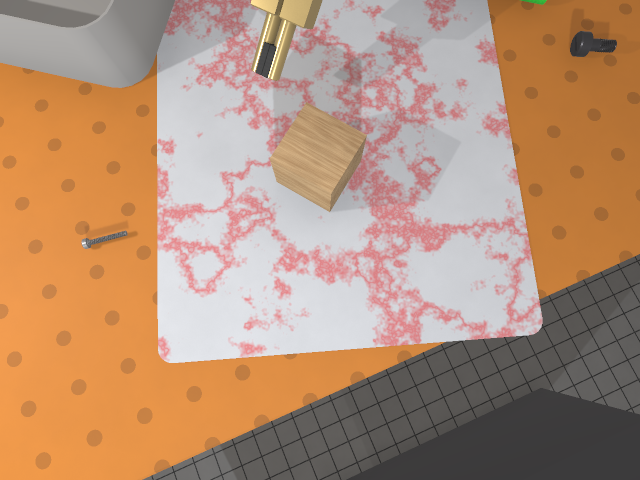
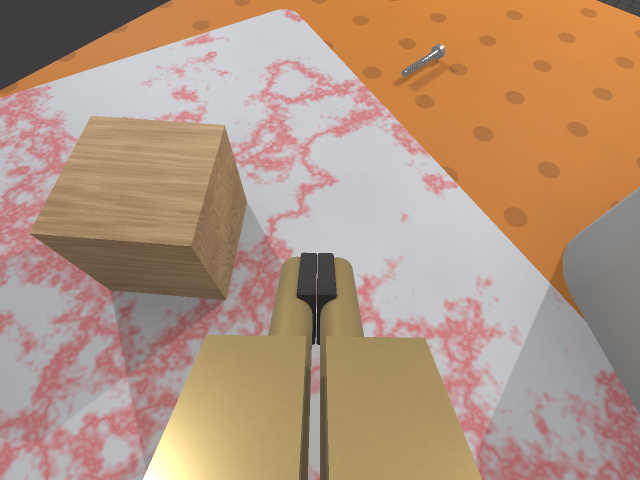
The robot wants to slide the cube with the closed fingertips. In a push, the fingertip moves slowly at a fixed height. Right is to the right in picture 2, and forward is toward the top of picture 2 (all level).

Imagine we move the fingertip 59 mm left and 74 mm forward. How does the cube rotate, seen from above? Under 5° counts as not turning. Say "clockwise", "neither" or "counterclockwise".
counterclockwise

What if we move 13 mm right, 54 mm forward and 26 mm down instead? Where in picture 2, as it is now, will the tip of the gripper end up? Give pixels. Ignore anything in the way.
[344, 192]

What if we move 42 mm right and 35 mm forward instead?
[424, 194]

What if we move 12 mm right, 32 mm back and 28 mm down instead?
[349, 383]
